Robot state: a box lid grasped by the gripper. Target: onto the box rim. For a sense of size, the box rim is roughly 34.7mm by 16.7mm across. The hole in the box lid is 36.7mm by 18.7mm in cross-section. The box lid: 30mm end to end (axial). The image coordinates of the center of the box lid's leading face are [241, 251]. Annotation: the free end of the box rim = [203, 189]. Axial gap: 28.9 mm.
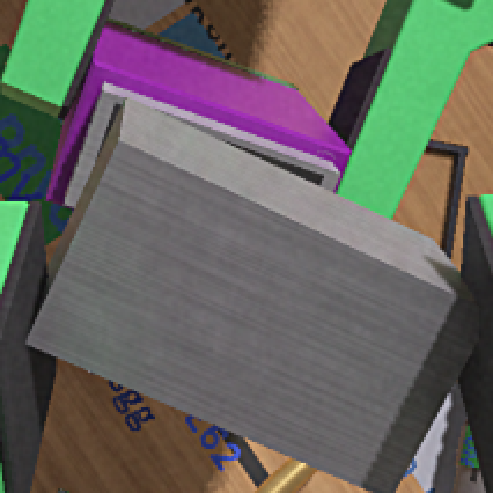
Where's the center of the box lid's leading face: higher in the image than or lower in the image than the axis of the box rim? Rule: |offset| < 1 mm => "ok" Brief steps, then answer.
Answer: Leading end at [241, 251], box rim at [203, 189]
Gap along the axis ≈ 28.9 mm
Pushed straight on, it lands at [223, 197]
Its miss has a component of 9.0 px down in the image
Scale that way ≈ 7.06 px/mm
Offset = 9.0 / 7.06 = 1.3 mm
Final answer: Lower

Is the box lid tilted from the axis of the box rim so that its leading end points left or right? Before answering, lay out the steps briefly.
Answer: Leading end at [241, 251]
30 mm back along its center line: [260, 327]
If it were straight, that would be at [269, 330]
The difference has a component of 8.6 px left
At about 10.27 px/mm, that's 8.6 / 10.27 = 0.8 mm
Its rear end leans asin(0.8 / 30) = 2° that way, so its leading end points right
Final answer: Right

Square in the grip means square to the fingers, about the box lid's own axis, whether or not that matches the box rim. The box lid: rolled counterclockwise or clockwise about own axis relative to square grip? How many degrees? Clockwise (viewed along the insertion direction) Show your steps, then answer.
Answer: Across its leading end, its midline runs from [87, 180] to [390, 318]
Square in the fingers, that would run from [72, 256] to [409, 246]
So it's rolled about 27° clockwise
Final answer: Clockwise, 27°

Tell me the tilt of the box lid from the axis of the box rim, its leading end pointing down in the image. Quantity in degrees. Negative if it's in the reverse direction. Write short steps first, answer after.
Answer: Leading end at [241, 251]
30 mm back along its center line: [260, 327]
If it were straight, that would be at [269, 330]
The difference has a component of 3.2 px up in the image
At about 9.81 px/mm, that's 3.2 / 9.81 = 0.3 mm
Its rear end leans asin(0.3 / 30) = 1° that way, so its leading end points down in the image
Final answer: 1

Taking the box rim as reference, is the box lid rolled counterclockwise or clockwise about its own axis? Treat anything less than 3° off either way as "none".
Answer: Clockwise
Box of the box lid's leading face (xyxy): [48, 95, 432, 396]
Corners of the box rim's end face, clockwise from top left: [103, 90], [340, 173], [298, 282], [64, 204]
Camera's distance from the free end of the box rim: 18.7 cm
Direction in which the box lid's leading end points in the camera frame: [-0.05, -0.26, 0.96]
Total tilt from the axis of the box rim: 2°
